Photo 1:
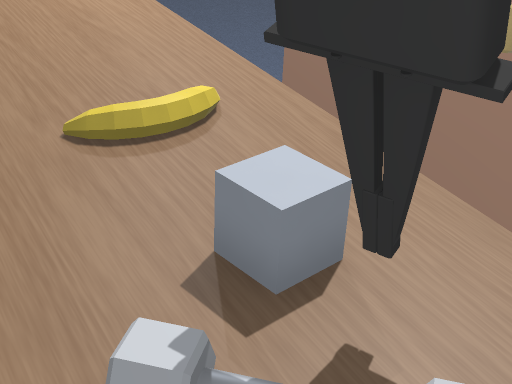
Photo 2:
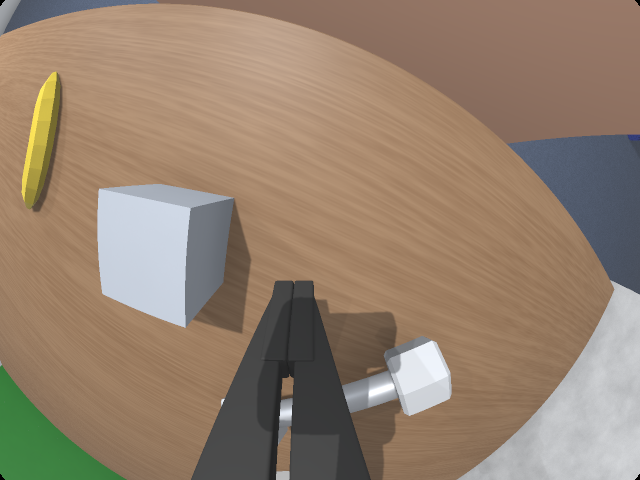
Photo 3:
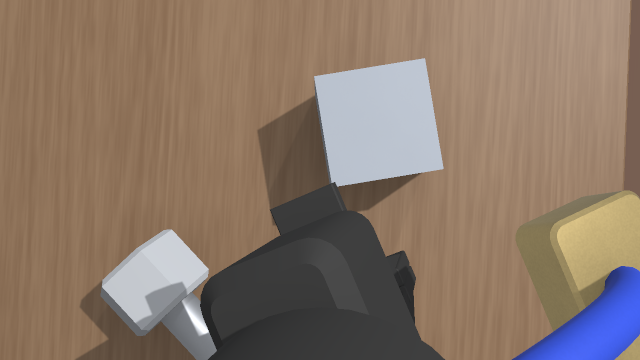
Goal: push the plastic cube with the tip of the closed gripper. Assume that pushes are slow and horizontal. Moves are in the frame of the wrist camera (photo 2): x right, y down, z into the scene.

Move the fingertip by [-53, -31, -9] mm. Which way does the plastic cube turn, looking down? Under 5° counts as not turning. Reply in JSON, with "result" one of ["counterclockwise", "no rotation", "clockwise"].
{"result": "counterclockwise"}

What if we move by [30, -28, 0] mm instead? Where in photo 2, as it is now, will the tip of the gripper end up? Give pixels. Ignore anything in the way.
[359, 229]
